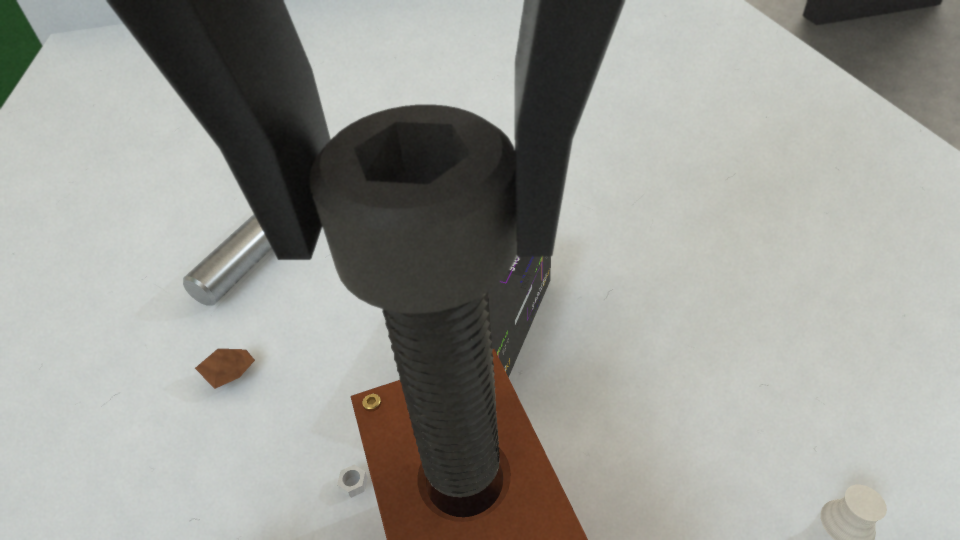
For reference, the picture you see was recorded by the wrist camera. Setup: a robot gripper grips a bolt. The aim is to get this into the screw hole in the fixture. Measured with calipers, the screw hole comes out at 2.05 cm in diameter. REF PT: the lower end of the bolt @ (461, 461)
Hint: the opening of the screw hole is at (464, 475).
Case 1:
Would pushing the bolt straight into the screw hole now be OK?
Yes. It's lined up and straight, so guide it straight in.
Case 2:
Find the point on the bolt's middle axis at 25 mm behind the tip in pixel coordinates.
(452, 406)
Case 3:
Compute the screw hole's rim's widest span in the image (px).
78
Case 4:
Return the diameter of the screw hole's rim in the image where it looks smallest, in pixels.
72
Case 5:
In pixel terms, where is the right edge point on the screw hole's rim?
(502, 468)
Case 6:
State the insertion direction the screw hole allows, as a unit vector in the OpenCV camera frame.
[0.06, 0.71, 0.70]
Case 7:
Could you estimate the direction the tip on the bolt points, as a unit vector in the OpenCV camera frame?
[0.06, 0.71, 0.70]
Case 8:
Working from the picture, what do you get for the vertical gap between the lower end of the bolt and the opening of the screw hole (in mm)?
7.3
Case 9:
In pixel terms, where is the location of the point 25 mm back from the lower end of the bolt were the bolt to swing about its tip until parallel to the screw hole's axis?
(452, 406)
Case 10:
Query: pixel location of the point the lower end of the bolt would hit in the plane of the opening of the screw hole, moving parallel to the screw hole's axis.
(463, 475)
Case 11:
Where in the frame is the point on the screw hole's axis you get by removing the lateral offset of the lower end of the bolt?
(461, 461)
